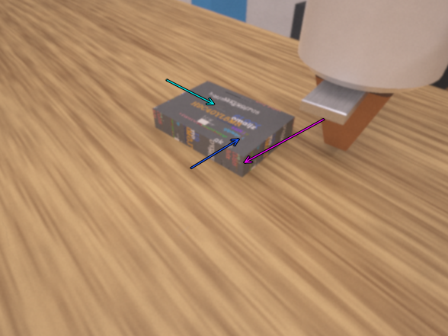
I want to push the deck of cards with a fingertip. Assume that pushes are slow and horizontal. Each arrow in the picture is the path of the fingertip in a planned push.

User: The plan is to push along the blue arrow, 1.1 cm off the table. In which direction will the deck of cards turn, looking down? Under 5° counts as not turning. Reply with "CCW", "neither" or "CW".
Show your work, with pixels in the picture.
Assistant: The push goes from (191, 167) to (238, 139).
In the picture, it goes mostly right.
The center of mass is at (222, 122).
The push's line passes below the center of mass.
Pushing right, below the center of mass, turns it counterclockwise.
Answer: CCW
